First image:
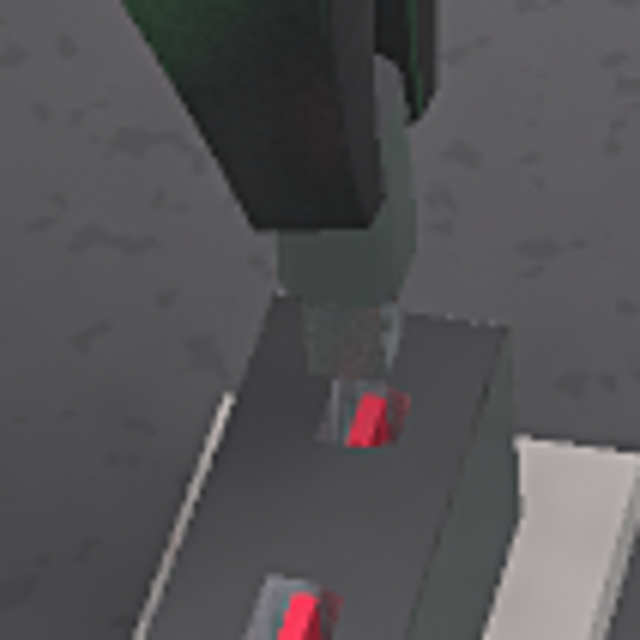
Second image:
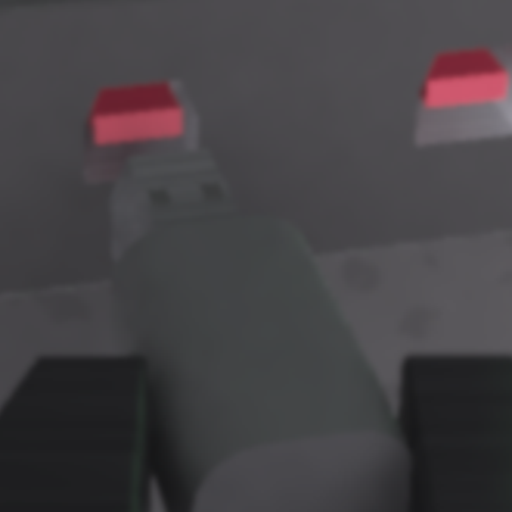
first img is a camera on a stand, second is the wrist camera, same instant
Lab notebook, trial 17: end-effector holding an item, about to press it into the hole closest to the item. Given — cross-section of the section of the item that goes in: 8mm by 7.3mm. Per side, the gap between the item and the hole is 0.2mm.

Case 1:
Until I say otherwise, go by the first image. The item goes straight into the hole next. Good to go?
Yes. It's lined up and straight, so guide it straight in.
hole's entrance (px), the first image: [365, 414]
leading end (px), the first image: [357, 350]
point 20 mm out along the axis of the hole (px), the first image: [350, 269]
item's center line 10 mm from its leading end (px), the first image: [350, 276]
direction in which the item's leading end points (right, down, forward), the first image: [-0.01, 0.68, 0.73]
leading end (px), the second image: [167, 197]
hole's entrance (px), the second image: [140, 131]
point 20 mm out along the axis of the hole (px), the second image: [204, 285]
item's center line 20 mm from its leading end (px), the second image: [241, 372]
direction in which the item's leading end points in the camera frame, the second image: [-0.22, -0.42, 0.88]
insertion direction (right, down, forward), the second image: [-0.22, -0.42, 0.88]
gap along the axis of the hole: 9.0 mm
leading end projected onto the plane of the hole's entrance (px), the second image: [140, 133]
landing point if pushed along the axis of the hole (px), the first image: [363, 414]
